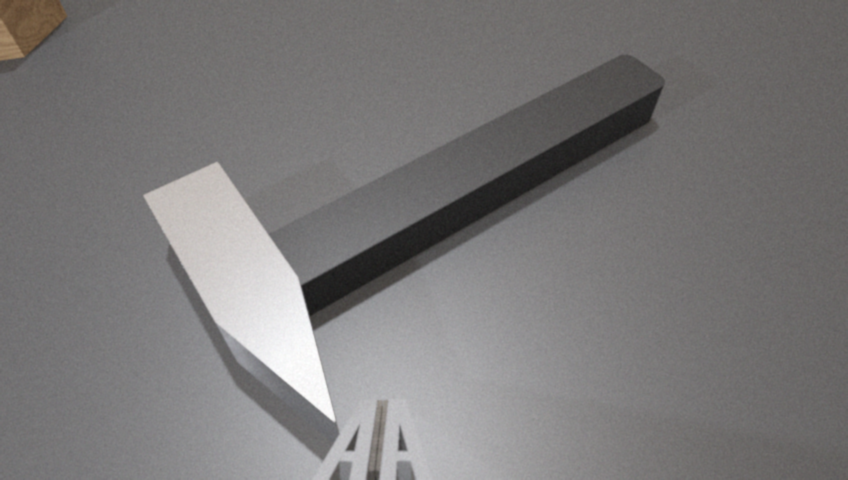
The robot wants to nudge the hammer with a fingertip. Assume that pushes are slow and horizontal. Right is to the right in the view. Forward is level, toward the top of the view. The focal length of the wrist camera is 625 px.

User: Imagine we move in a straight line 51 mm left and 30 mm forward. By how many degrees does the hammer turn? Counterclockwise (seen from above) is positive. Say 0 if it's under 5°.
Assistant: -44

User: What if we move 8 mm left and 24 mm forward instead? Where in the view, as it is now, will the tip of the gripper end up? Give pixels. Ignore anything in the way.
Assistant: (359, 327)
